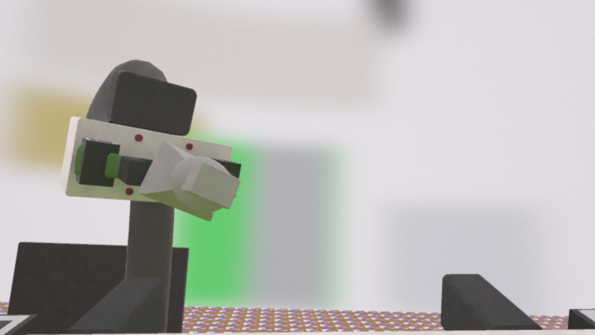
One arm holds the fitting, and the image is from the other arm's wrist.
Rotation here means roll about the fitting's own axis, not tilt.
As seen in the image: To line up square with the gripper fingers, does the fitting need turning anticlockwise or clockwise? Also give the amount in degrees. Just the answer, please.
anticlockwise, 18 degrees
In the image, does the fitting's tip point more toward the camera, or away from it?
toward
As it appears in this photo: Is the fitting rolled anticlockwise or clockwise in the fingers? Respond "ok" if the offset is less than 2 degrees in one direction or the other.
clockwise
